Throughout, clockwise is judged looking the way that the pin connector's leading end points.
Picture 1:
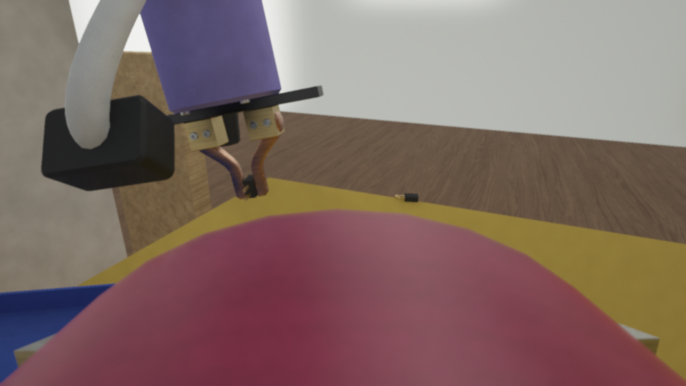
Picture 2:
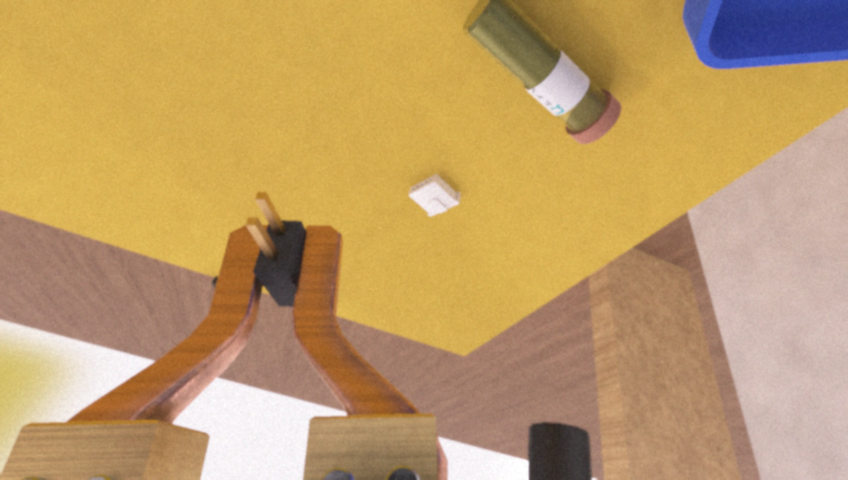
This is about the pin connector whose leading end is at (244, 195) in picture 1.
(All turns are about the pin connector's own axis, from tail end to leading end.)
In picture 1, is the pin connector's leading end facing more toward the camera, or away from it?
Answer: Toward

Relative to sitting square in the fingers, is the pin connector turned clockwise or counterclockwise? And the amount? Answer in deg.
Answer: Counterclockwise, 5 degrees
